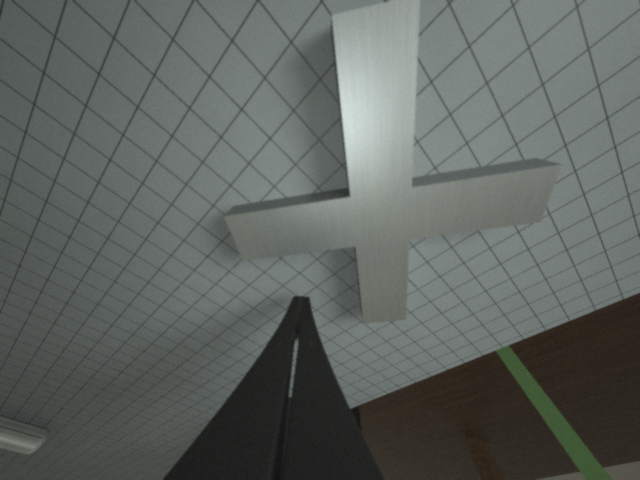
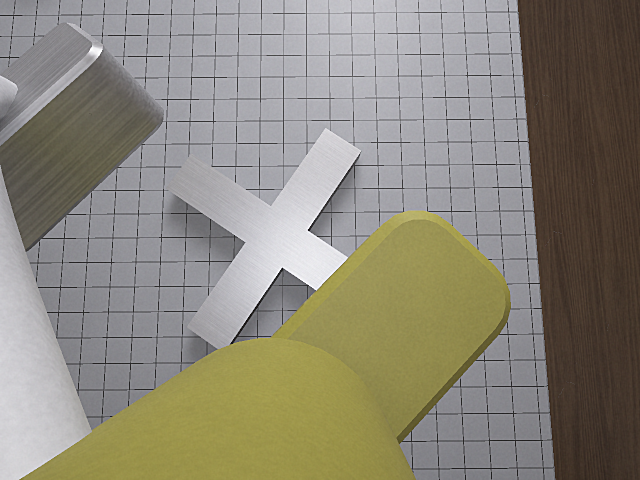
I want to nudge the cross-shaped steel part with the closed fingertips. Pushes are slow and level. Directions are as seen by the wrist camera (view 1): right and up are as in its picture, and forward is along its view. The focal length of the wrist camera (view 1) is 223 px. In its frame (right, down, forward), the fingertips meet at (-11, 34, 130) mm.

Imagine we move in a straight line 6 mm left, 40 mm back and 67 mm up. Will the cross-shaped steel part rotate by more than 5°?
Yes

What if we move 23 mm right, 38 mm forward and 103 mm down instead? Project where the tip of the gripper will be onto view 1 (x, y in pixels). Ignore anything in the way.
(335, 421)

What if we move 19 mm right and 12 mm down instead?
(334, 318)

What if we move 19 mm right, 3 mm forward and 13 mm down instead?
(334, 320)
